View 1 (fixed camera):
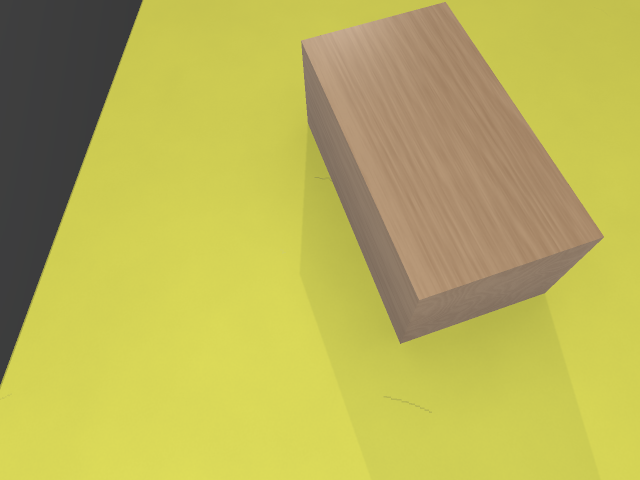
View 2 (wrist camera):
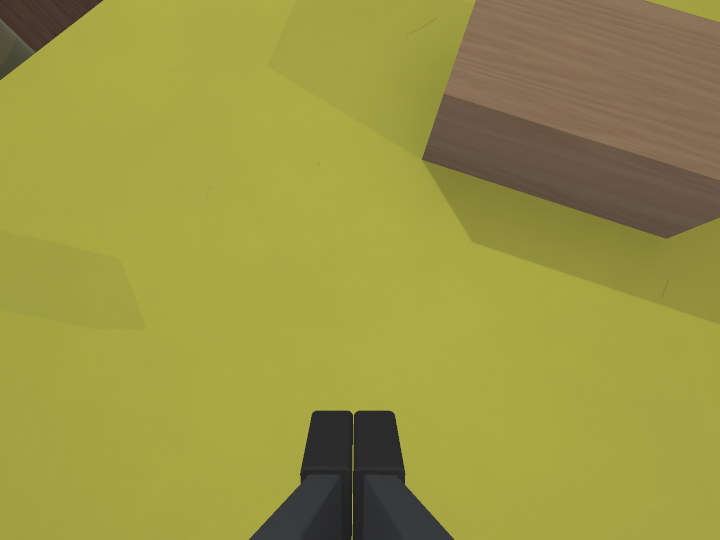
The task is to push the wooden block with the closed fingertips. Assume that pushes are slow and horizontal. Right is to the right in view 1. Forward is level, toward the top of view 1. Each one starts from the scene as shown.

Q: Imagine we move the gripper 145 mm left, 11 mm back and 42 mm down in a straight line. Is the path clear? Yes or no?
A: No

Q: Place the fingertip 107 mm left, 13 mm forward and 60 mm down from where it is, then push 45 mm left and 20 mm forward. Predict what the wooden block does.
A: It slides, and turns counterclockwise by about 20° (seen from above).

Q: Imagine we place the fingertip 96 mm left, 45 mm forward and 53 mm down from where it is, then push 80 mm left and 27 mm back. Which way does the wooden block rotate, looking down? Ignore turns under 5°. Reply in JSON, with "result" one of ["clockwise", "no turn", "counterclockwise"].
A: {"result": "counterclockwise"}

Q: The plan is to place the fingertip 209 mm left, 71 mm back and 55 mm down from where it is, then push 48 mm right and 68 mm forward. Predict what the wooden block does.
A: It slides, and turns counterclockwise by about 20° (seen from above).

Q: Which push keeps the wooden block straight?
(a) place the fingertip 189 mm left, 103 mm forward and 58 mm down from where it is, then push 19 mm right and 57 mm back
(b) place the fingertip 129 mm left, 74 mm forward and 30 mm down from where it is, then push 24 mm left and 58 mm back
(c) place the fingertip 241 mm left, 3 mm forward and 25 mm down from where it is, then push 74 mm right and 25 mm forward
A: (a)
